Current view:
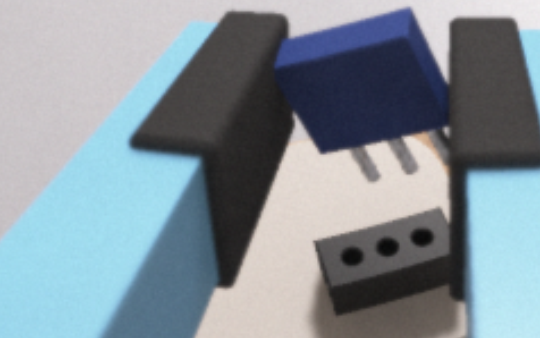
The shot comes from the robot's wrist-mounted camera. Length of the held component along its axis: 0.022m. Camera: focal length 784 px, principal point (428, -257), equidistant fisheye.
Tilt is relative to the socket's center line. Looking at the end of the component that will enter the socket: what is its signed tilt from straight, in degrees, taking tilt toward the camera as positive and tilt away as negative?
11°
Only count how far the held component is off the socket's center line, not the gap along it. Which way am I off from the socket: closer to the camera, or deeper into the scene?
Deeper into the scene.
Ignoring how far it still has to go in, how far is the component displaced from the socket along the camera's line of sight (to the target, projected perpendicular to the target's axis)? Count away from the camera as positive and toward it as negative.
+0.9 mm
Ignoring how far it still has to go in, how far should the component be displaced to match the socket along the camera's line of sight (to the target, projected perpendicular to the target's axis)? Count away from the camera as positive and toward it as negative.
-0.9 mm
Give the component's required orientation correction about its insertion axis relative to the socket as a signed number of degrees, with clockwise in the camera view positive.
-21°
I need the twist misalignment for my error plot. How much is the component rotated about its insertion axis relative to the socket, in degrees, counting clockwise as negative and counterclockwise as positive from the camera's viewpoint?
-21°
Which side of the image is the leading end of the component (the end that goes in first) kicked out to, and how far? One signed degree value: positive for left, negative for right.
-19°
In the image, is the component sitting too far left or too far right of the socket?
Right
